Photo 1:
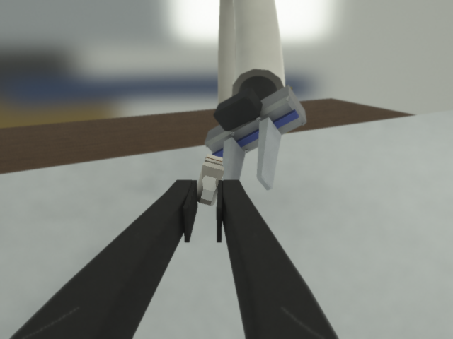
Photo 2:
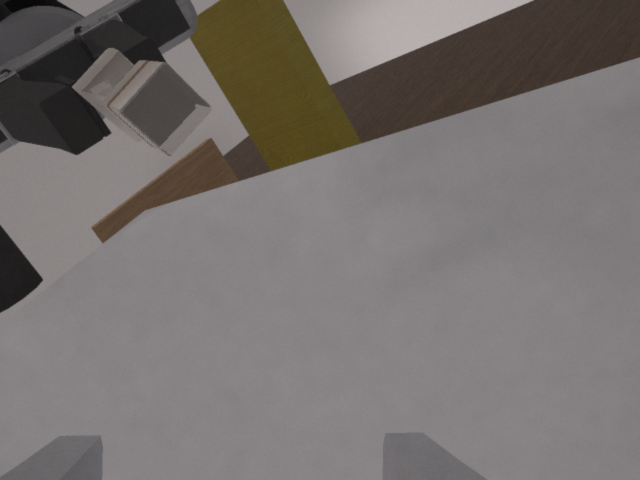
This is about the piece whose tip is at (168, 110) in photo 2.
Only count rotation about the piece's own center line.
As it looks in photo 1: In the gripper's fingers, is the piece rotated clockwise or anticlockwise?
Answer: clockwise

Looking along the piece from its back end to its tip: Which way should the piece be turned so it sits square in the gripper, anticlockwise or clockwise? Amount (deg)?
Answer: anticlockwise, 15 degrees
